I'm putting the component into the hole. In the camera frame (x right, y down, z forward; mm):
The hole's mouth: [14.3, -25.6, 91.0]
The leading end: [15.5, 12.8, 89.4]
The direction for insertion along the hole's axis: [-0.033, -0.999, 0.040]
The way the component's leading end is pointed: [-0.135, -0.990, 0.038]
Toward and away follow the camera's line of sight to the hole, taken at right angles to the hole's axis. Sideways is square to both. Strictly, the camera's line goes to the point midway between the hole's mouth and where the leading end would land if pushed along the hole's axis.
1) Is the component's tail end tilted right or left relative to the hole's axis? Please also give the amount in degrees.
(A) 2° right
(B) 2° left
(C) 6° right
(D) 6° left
C
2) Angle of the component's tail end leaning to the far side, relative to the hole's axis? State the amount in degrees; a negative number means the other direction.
1
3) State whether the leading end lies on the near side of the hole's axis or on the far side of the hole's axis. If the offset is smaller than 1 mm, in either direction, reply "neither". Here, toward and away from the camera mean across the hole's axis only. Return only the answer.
neither
